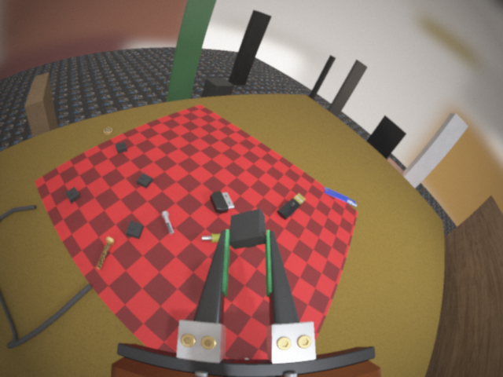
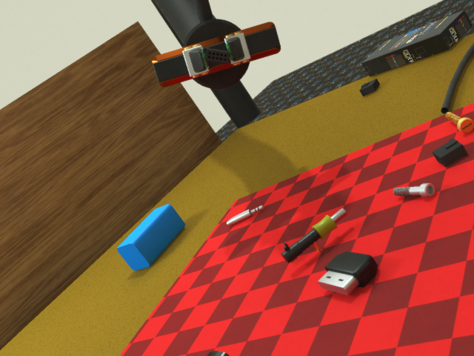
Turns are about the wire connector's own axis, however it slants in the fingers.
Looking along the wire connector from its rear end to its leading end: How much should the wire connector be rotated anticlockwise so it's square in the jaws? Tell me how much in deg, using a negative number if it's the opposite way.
-25
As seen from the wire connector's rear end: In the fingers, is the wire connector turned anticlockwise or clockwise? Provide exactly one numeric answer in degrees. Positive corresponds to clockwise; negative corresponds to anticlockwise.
-25
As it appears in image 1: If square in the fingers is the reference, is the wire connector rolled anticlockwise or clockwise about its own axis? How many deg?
25° anticlockwise
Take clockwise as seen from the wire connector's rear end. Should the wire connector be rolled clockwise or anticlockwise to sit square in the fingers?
Clockwise
